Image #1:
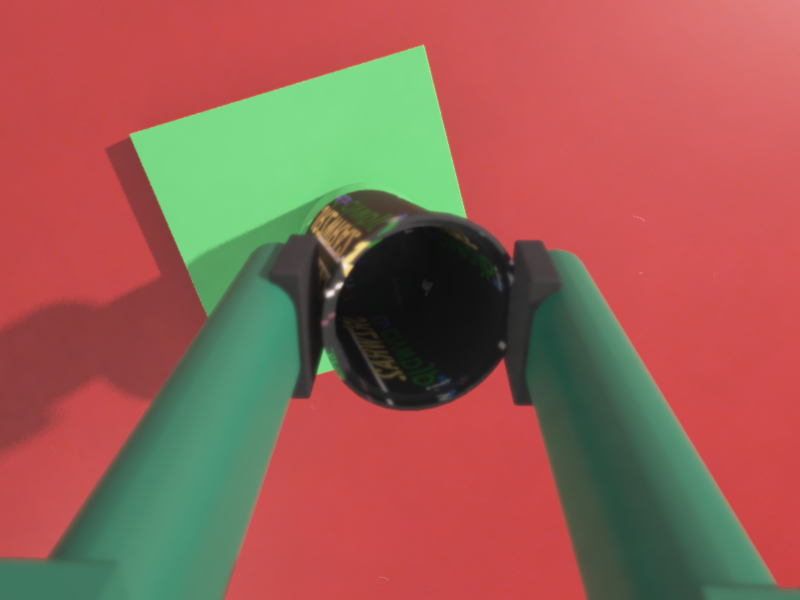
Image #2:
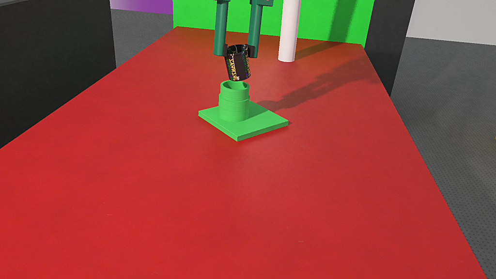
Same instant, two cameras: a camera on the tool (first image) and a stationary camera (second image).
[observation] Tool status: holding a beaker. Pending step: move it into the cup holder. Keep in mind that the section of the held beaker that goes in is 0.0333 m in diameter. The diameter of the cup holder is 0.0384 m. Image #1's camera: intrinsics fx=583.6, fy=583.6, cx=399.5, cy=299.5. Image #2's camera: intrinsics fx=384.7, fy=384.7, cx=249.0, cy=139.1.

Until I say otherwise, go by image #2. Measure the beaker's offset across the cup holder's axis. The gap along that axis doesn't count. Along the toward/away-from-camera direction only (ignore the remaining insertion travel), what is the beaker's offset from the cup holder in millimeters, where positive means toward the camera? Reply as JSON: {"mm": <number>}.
{"mm": 15.4}
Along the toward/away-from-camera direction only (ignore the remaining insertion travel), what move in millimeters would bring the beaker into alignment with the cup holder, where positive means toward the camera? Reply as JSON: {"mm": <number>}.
{"mm": -15.4}
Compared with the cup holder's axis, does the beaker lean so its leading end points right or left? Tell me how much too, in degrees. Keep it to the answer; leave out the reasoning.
right, 13°
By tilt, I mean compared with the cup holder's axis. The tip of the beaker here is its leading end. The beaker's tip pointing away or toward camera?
away
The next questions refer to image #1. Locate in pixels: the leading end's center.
(367, 256)
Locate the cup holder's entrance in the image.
(367, 294)
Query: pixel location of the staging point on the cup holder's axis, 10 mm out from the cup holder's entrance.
(368, 306)
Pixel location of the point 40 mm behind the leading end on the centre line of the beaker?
(420, 311)
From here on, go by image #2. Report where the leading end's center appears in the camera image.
(239, 76)
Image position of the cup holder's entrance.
(235, 84)
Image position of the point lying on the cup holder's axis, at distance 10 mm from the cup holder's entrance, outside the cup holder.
(235, 78)
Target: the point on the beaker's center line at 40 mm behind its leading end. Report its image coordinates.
(235, 51)
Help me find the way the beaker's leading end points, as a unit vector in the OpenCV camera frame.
[0.15, 0.83, 0.54]
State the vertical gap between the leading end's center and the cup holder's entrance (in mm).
19.7 mm
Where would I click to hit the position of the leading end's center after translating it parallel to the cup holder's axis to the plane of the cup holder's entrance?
(239, 88)
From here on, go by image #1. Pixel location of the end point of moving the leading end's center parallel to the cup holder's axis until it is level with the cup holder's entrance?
(366, 238)
